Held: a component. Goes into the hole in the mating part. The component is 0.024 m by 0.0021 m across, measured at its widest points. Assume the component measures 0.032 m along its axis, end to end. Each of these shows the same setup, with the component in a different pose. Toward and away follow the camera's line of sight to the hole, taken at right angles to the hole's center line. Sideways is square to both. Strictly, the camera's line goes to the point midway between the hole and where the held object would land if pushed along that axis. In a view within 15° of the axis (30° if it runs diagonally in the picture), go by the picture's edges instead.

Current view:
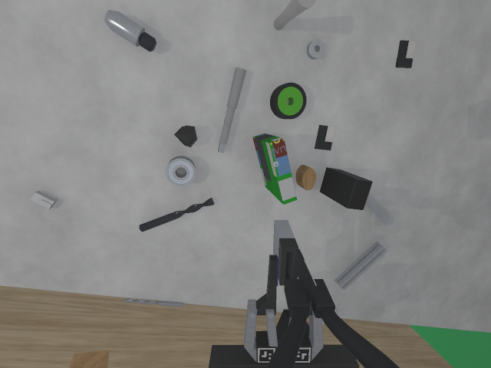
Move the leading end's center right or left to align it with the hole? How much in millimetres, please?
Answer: left, 4.7 mm
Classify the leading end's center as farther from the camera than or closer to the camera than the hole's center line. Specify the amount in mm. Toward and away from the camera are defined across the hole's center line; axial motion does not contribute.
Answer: closer, 16.3 mm
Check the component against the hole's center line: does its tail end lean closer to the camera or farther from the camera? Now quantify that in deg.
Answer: farther, 4°
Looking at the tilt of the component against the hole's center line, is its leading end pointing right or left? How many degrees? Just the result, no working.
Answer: left, 3°
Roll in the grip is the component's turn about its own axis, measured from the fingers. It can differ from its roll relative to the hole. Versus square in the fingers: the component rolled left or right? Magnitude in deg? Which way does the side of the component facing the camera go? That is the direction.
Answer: right, 6°
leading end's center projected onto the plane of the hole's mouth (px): x=289, y=248
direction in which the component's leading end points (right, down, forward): [-0.07, -0.35, 0.93]

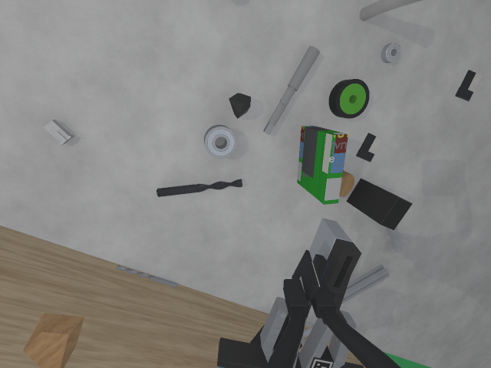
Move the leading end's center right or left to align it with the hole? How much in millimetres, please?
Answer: right, 23.8 mm
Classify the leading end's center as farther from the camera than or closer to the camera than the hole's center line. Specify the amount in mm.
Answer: closer, 20.2 mm
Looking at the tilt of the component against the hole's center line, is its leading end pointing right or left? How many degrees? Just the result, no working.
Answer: right, 4°
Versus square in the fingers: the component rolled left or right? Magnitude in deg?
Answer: right, 19°
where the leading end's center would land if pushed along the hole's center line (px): x=299, y=263
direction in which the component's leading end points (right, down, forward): [0.07, -0.33, 0.94]

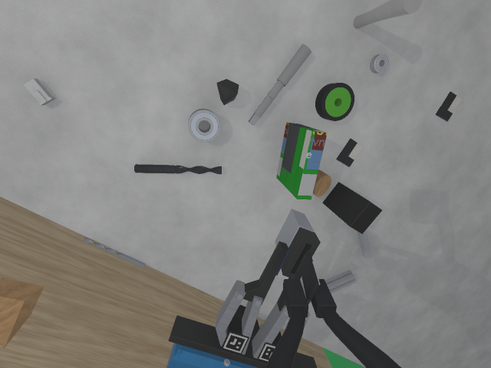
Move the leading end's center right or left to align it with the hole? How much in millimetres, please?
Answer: right, 1.4 mm
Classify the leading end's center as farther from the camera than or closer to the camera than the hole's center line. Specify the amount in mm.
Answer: closer, 1.4 mm
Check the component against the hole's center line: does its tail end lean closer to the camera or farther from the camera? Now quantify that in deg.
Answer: closer, 4°
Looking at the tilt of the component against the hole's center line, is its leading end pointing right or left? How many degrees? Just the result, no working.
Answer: right, 4°
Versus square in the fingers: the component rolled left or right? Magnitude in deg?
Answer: right, 20°
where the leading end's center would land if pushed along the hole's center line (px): x=298, y=258
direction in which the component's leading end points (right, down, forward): [0.09, -0.27, 0.96]

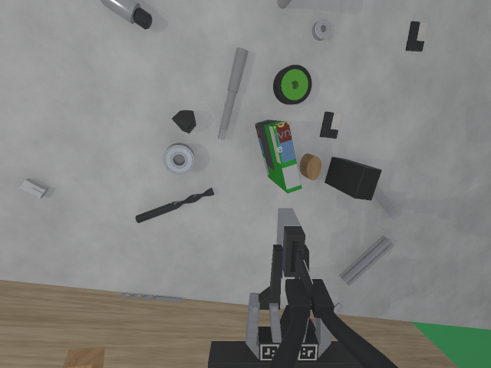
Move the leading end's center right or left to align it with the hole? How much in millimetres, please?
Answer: 0.0 mm
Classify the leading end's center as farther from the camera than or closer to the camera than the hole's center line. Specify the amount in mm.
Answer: 0.0 mm
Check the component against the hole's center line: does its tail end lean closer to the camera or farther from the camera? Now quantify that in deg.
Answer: 0°
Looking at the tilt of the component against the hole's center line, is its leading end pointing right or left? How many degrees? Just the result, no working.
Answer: 0°
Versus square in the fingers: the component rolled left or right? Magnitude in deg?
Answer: 0°
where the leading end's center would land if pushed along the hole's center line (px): x=294, y=257
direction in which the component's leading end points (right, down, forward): [0.00, -0.31, 0.95]

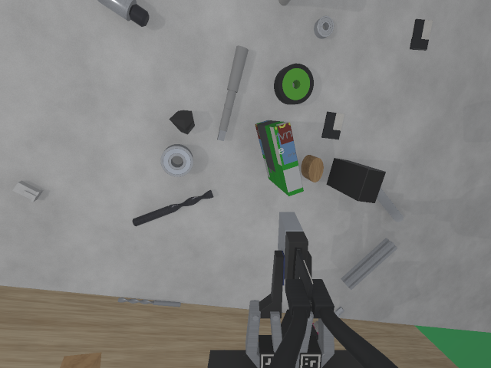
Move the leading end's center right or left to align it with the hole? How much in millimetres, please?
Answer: right, 0.1 mm
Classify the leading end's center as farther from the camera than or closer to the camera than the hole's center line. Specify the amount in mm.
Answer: closer, 0.2 mm
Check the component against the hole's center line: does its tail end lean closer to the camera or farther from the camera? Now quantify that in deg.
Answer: 0°
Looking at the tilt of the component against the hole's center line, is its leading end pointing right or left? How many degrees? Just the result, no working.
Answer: 0°
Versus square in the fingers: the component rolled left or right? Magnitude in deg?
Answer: 0°
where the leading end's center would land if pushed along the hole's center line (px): x=297, y=264
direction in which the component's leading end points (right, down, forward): [0.00, -0.30, 0.95]

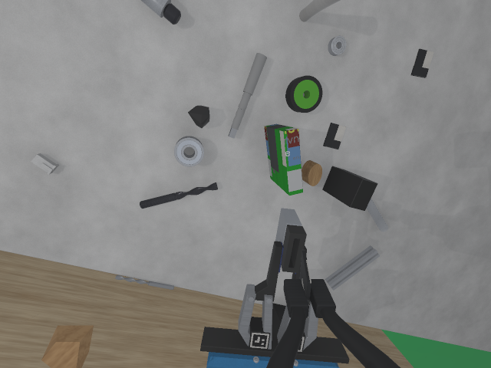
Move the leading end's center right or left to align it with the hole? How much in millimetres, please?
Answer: left, 2.7 mm
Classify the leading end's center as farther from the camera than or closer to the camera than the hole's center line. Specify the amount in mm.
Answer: closer, 5.2 mm
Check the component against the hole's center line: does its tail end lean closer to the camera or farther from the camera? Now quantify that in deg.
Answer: closer, 4°
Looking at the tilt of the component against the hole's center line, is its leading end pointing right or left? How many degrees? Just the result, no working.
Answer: right, 7°
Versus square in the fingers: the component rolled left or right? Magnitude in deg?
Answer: 0°
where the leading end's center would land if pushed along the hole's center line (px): x=295, y=247
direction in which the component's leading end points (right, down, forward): [0.14, -0.28, 0.95]

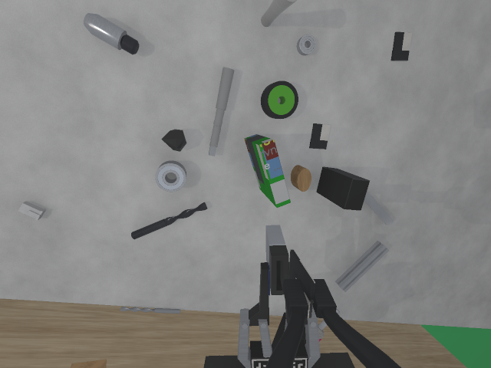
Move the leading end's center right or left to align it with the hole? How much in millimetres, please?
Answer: left, 9.2 mm
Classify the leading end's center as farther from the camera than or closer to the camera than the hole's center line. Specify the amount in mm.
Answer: closer, 15.0 mm
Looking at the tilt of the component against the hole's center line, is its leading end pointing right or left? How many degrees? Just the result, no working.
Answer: left, 10°
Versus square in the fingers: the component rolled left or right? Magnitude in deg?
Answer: 0°
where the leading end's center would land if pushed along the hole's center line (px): x=288, y=256
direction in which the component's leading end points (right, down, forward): [-0.18, -0.29, 0.94]
